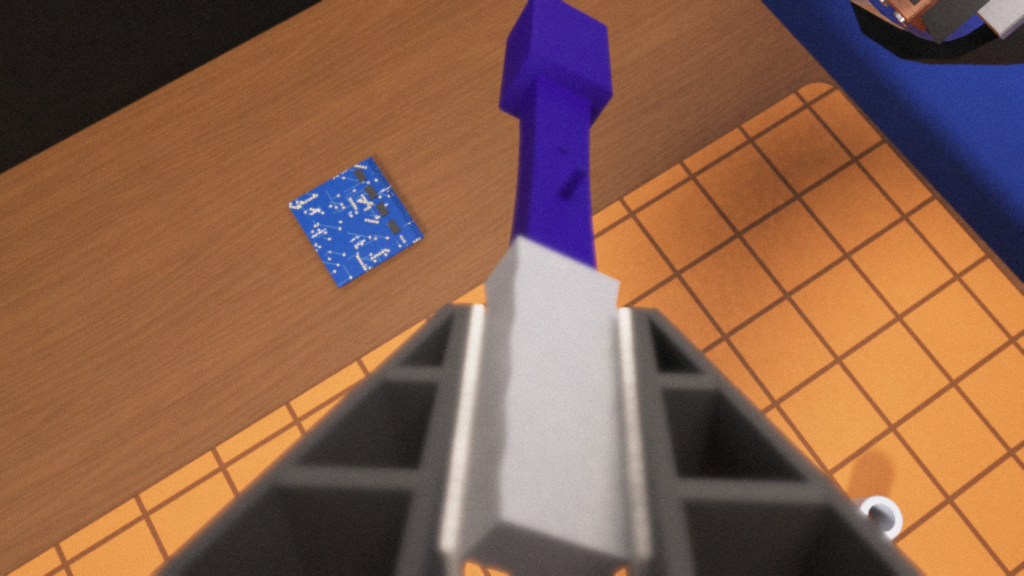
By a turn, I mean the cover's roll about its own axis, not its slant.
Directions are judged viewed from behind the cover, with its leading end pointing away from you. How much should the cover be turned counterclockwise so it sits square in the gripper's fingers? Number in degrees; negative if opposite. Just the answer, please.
29
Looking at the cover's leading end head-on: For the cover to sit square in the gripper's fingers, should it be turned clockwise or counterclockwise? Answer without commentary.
Clockwise
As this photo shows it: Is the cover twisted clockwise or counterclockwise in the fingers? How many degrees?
Clockwise, 29 deg
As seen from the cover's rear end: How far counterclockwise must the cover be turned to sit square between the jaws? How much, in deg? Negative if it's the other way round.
29
